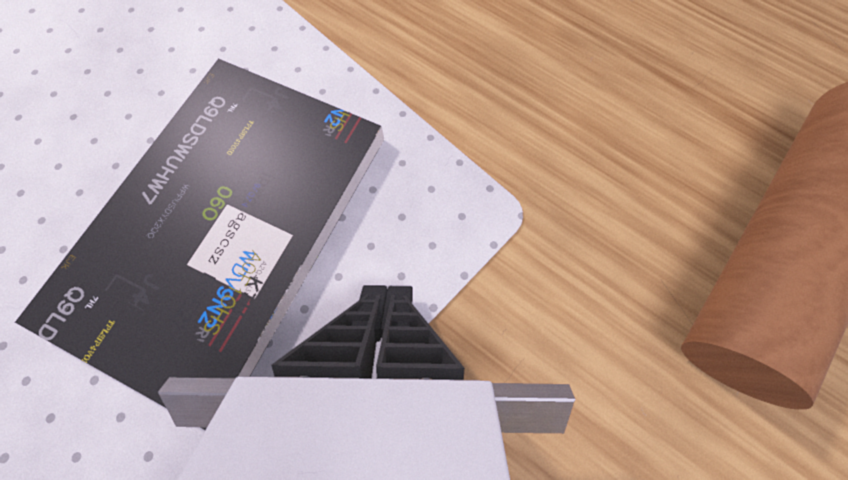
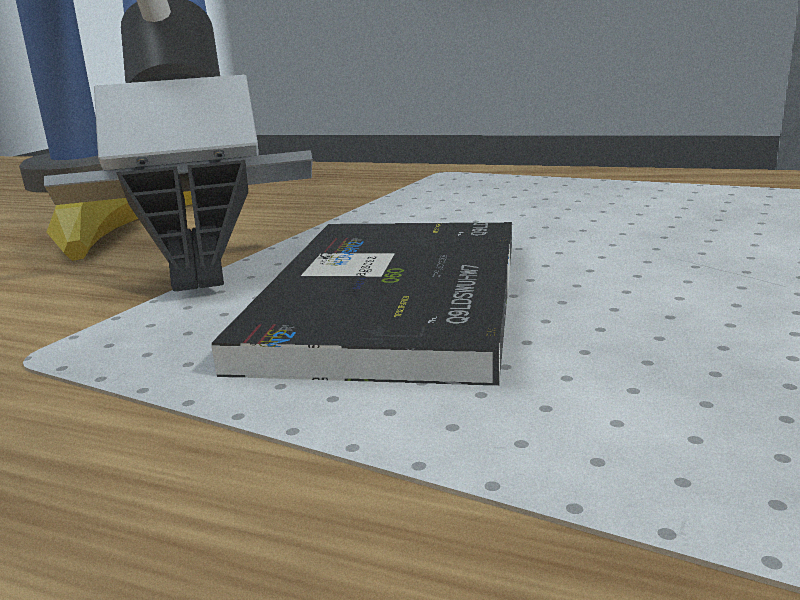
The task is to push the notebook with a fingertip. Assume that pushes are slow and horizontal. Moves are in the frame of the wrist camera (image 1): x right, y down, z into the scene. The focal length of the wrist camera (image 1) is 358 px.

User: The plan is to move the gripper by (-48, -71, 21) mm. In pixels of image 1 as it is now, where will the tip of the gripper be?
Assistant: (296, 143)

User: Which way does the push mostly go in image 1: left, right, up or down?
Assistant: up

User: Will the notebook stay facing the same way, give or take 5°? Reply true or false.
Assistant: false
